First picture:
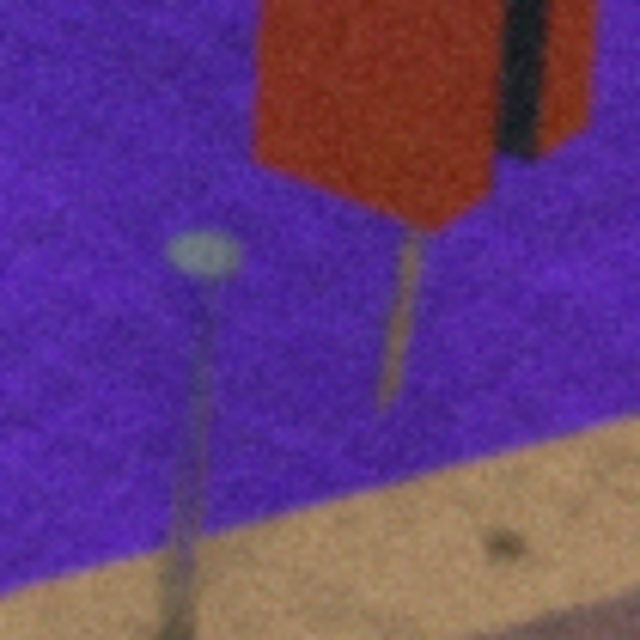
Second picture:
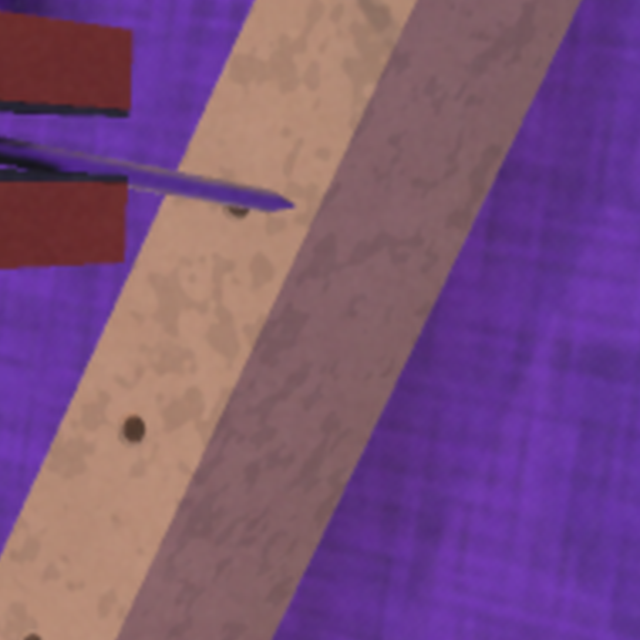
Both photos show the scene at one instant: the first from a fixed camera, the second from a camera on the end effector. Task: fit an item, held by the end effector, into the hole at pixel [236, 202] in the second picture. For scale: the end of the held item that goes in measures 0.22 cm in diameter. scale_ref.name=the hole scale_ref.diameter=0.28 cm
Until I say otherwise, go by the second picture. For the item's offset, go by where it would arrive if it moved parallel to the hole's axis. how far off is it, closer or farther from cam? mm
closer, 11 mm
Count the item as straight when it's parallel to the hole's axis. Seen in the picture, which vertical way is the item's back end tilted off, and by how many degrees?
Up, 5°
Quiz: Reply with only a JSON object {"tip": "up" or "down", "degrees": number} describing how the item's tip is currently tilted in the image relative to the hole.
{"tip": "down", "degrees": 5}
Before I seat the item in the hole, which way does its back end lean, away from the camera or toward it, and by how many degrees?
Away from the camera, by 7 degrees.
